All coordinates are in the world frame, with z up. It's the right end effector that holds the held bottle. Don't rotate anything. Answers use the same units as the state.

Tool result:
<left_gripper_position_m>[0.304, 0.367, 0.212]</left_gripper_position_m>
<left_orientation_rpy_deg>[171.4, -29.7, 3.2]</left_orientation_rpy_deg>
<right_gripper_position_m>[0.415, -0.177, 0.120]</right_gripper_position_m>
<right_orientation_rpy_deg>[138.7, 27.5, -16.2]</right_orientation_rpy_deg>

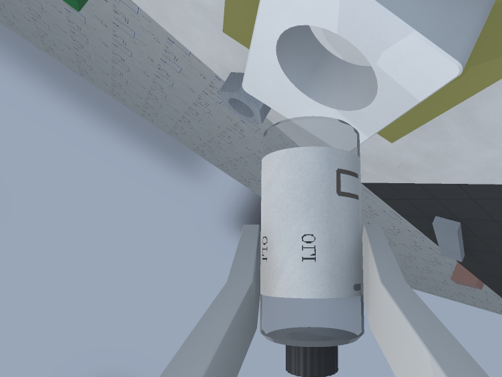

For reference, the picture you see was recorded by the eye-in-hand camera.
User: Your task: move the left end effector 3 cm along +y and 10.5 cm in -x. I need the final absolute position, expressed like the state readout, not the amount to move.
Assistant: [0.199, 0.397, 0.212]
